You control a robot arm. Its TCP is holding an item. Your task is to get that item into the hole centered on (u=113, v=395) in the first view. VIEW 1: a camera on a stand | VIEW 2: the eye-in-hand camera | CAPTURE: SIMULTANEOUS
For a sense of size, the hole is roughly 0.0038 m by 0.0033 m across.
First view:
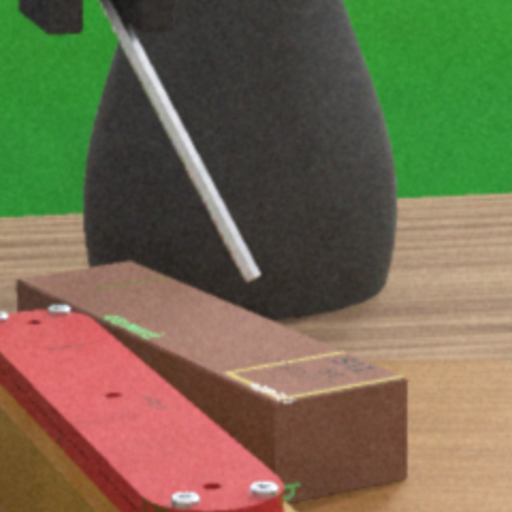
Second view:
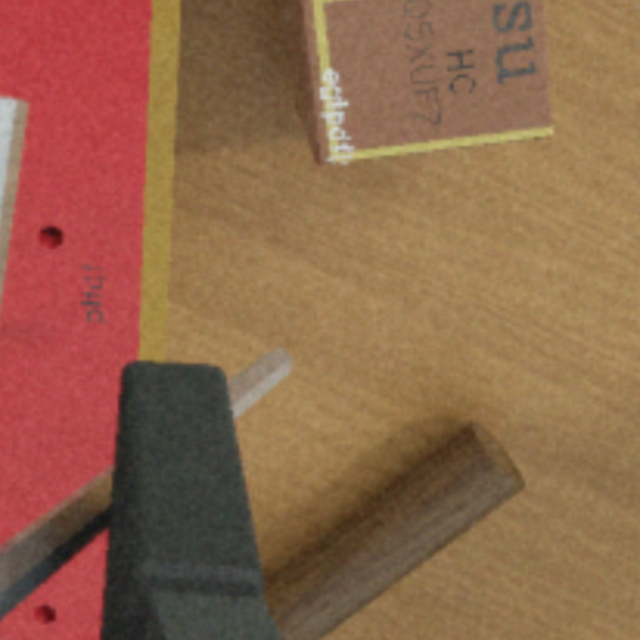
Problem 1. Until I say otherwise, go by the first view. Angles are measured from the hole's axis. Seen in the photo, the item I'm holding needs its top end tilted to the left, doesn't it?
No
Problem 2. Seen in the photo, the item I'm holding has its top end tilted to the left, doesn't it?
Yes
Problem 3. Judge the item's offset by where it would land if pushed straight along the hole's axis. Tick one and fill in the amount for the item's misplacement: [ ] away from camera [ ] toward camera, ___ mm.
Away from camera, 5.2 mm
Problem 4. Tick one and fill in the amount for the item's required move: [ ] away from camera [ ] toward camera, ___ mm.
Toward camera, 5.2 mm
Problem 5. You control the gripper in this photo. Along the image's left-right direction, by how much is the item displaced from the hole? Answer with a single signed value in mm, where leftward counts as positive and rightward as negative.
-28.2 mm
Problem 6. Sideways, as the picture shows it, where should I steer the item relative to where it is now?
Further left
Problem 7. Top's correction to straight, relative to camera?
14° toward the camera.
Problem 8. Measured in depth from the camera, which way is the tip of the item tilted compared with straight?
Toward the camera
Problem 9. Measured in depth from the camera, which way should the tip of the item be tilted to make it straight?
Away from the camera
